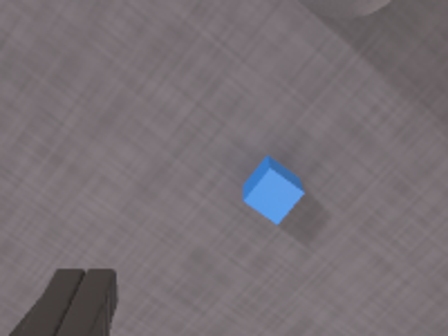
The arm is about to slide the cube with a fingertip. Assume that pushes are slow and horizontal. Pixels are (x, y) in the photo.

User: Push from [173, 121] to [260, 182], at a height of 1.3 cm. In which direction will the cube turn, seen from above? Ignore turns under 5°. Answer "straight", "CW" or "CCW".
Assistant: straight
